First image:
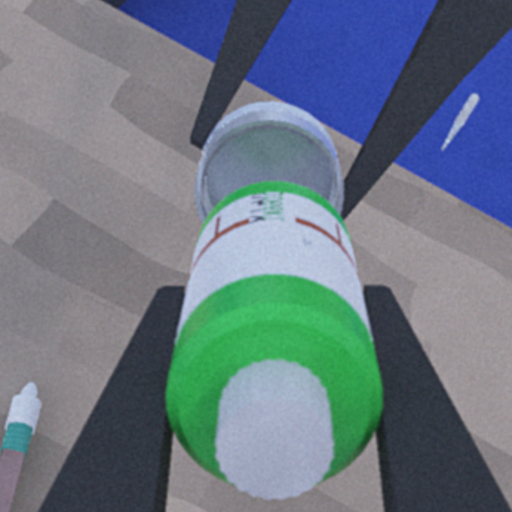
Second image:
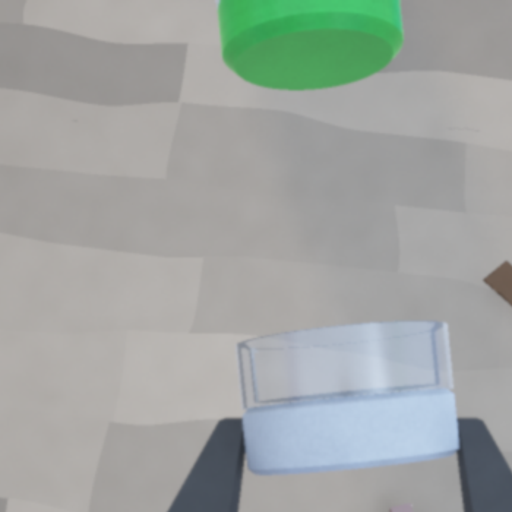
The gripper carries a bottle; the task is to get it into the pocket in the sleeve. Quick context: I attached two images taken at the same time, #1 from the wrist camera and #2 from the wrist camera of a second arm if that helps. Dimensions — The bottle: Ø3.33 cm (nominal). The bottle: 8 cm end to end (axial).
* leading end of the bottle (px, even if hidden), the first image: [273, 252]
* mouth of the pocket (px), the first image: [269, 193]
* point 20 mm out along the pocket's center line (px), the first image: [268, 217]
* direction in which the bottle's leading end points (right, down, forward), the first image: [-0.01, -0.38, 0.93]
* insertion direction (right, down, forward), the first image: [-0.01, -0.38, 0.93]
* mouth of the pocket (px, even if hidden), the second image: [341, 335]
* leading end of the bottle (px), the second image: [314, 62]
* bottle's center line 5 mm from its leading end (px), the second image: [311, 34]
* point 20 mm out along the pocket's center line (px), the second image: [330, 228]
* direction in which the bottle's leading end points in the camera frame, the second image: [0.10, 0.99, 0.02]
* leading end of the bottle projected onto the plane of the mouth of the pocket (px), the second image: [341, 334]
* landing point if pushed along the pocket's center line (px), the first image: [273, 186]
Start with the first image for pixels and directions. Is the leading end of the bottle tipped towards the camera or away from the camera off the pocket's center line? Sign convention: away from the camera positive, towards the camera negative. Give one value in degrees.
0
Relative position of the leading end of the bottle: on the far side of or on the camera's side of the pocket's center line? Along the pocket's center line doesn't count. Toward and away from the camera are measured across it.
camera's side
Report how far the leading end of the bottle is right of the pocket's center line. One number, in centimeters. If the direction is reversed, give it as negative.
0.1
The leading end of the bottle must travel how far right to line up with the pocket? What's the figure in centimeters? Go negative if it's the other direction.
-0.1
